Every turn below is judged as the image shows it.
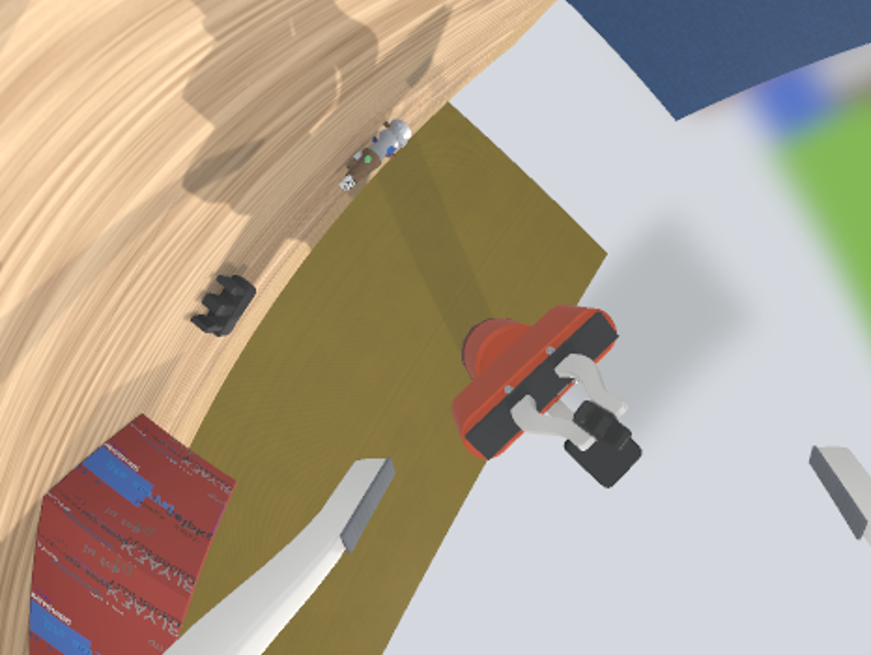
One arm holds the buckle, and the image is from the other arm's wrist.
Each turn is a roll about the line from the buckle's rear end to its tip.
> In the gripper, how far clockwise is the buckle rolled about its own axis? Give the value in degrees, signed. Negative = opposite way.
-9

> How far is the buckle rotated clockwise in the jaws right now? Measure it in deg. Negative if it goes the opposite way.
-9
